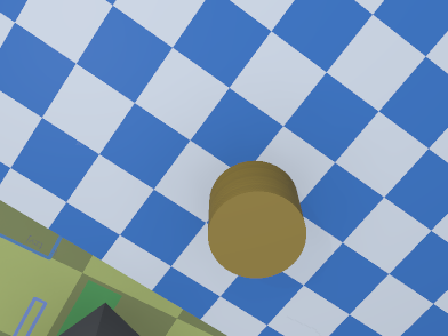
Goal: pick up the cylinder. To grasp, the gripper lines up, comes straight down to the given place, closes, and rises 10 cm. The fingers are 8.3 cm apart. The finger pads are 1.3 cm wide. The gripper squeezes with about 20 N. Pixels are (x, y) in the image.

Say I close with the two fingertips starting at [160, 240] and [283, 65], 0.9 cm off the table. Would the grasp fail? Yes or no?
Yes
